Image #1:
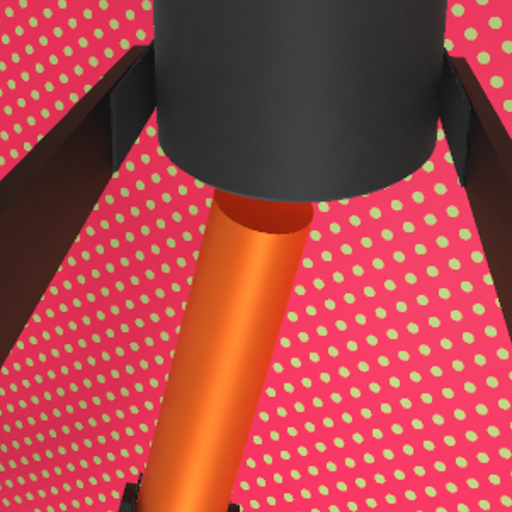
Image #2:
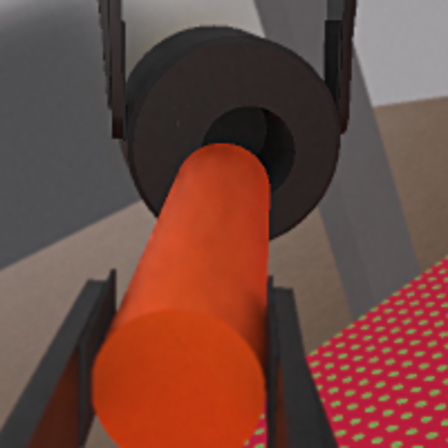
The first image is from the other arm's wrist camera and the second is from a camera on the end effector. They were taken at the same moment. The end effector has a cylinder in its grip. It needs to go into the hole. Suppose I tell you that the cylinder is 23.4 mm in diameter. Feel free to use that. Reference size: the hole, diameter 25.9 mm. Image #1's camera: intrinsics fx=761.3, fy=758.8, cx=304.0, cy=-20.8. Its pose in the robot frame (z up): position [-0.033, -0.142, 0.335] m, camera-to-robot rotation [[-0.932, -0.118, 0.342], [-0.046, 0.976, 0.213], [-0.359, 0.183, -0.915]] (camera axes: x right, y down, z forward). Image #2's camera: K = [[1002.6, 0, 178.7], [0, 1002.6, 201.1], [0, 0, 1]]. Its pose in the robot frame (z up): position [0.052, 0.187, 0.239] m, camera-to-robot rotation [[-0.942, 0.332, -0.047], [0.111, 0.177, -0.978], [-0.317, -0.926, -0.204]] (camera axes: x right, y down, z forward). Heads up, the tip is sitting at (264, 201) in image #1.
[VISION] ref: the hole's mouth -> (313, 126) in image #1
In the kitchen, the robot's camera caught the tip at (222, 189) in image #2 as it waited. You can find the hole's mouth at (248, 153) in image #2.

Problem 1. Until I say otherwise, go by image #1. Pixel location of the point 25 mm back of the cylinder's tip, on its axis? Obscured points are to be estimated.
(240, 290)
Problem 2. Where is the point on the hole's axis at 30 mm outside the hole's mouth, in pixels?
(309, 247)
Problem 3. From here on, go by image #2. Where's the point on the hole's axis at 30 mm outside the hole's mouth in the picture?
(272, 177)
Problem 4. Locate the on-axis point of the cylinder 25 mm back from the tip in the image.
(216, 215)
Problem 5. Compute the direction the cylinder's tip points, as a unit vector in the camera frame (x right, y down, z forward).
[0.09, -0.24, 0.97]
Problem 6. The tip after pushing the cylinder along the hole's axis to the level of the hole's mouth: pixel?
(208, 171)
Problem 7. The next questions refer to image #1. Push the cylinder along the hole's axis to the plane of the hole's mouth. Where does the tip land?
(264, 115)
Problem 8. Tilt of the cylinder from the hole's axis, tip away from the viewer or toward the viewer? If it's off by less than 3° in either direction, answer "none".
none
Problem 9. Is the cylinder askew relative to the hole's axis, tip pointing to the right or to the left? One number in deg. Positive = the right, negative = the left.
+13
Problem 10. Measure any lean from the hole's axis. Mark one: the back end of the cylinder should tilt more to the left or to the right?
right
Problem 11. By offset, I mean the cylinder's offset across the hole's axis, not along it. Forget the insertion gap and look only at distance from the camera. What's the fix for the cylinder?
Move it toward the camera.
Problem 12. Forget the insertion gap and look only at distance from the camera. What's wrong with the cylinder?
Too far from the camera.
